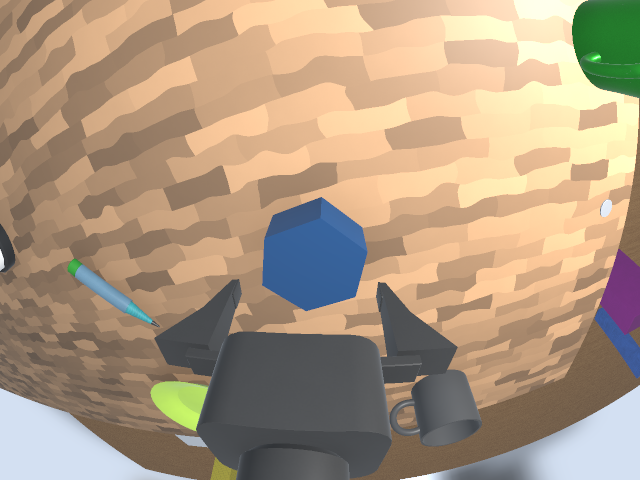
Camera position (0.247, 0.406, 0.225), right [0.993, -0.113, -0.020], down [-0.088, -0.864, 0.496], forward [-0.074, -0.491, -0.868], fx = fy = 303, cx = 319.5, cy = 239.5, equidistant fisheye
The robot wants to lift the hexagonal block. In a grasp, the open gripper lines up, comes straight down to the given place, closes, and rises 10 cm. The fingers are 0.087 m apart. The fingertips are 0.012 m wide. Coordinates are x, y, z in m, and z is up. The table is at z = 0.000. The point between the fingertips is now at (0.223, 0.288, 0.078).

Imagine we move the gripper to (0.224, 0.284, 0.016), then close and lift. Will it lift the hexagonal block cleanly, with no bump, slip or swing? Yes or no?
Yes
